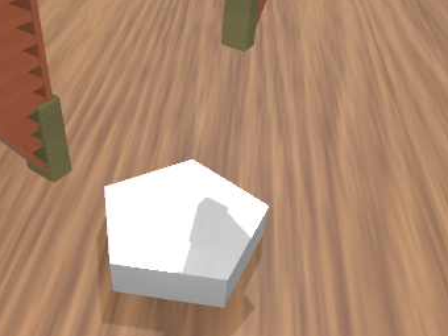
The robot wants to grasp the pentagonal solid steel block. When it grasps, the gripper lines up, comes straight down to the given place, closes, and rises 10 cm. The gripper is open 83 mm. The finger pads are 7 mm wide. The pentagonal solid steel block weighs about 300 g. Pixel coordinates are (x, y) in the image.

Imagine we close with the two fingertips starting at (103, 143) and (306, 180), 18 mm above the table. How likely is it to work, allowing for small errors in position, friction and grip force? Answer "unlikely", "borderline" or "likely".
unlikely
